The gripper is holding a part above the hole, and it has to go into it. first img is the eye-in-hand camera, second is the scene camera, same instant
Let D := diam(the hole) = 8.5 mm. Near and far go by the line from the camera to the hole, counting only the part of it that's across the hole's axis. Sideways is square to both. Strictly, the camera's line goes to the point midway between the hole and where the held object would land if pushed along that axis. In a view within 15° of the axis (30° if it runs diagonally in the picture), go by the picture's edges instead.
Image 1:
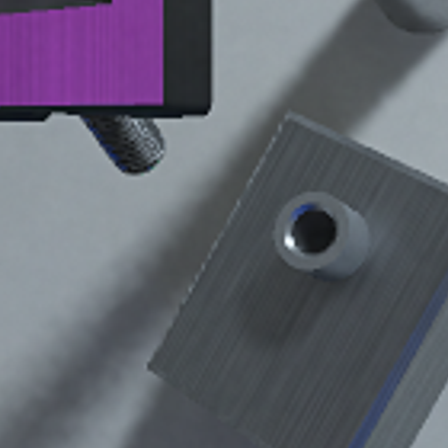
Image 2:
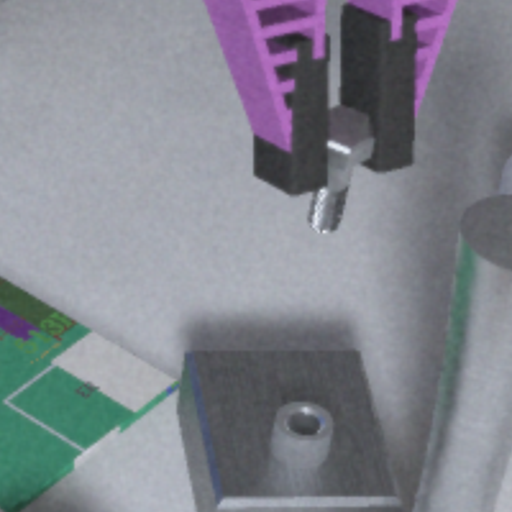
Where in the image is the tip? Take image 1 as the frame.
(139, 151)
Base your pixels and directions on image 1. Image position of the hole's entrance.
(311, 230)
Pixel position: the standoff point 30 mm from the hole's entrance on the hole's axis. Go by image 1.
(234, 185)
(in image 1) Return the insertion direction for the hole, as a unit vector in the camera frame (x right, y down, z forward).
[0.55, 0.28, 0.79]
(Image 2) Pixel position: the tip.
(323, 220)
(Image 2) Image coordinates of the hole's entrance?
(304, 421)
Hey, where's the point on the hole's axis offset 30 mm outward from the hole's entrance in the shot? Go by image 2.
(322, 330)
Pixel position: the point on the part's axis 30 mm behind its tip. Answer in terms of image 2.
(341, 142)
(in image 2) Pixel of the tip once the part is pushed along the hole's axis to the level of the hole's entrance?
(287, 414)
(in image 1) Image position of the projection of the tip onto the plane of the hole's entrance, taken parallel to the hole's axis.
(321, 252)
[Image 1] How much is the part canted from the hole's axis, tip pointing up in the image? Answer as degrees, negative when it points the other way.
-16
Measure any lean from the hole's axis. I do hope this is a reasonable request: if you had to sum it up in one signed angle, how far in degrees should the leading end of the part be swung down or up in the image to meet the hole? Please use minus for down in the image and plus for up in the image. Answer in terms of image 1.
+16°
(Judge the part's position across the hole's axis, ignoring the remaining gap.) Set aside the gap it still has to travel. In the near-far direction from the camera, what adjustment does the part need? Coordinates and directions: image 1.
Move it farther from the camera.
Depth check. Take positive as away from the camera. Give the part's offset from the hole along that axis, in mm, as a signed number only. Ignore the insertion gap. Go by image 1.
-4.0
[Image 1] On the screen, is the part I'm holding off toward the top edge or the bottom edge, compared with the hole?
bottom
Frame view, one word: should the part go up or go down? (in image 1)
up
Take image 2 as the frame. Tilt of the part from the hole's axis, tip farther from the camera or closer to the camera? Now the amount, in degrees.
farther, 16 deg
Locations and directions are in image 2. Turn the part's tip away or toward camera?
toward
